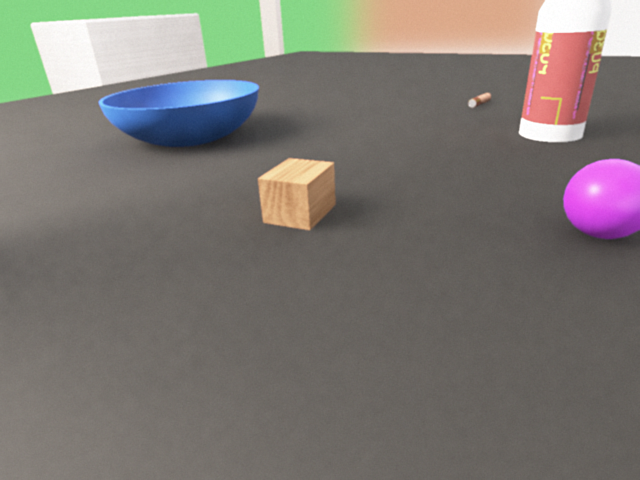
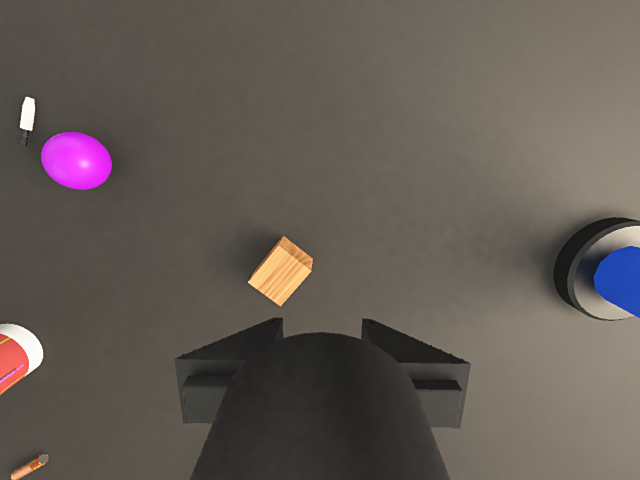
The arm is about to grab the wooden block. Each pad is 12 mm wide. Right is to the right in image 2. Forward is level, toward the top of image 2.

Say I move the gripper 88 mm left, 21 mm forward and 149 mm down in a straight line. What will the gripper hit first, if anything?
The wooden block
